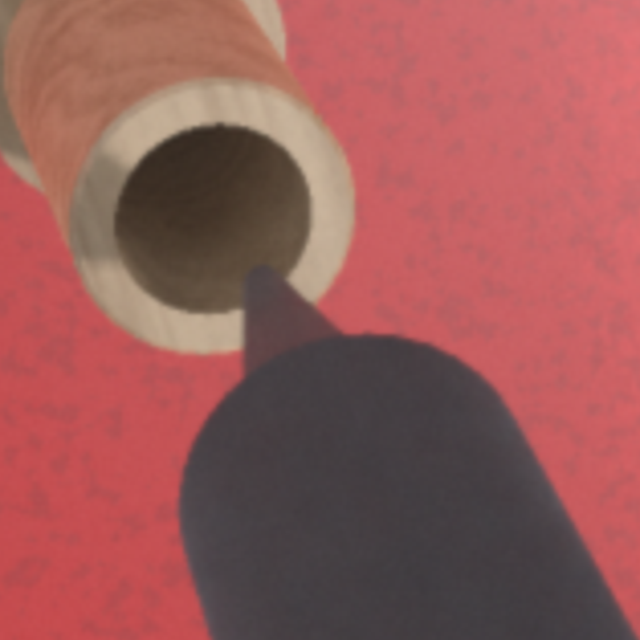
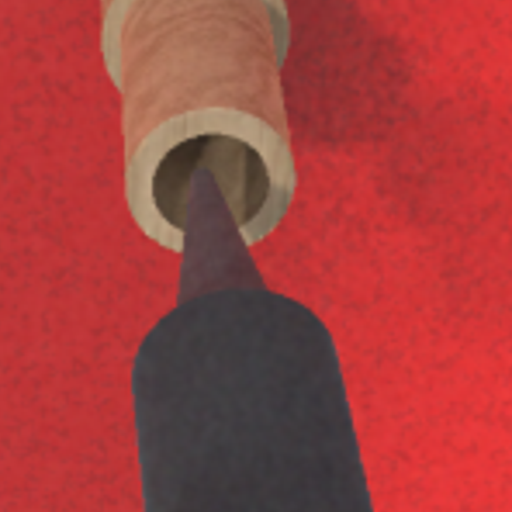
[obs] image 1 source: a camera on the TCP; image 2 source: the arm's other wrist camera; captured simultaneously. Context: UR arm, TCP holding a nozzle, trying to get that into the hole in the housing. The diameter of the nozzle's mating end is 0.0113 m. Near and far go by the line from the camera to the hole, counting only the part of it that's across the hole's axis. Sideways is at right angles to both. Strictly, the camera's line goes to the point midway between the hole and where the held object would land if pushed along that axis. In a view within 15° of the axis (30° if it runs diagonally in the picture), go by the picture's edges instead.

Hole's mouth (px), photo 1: (213, 220)
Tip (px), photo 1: (262, 283)
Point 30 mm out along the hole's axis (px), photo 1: (314, 408)
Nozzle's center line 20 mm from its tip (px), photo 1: (316, 409)
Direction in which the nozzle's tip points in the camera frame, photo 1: [-0.08, -0.42, 0.91]
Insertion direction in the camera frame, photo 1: [-0.12, -0.42, 0.90]
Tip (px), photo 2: (202, 177)
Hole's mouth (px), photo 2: (210, 186)
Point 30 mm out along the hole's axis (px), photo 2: (227, 357)
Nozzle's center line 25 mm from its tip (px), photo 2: (226, 324)
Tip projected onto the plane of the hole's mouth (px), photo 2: (200, 157)
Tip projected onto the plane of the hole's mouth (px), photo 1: (250, 260)

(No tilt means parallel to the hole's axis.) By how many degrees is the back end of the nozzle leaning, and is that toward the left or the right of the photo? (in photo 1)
2°, toward the left.

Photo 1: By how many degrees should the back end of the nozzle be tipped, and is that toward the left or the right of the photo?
2°, toward the right.

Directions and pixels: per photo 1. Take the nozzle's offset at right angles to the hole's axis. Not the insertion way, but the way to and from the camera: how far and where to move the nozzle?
3 mm closer to the camera

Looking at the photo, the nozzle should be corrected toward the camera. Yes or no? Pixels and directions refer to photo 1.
Yes

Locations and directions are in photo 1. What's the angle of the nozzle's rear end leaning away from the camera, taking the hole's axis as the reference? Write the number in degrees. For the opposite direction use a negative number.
-1

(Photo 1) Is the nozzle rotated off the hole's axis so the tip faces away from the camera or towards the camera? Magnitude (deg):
1° away

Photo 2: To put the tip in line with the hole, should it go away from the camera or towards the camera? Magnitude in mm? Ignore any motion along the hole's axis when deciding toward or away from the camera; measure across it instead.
3 mm away

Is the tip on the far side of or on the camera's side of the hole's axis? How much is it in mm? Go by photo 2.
3 mm to the camera's side
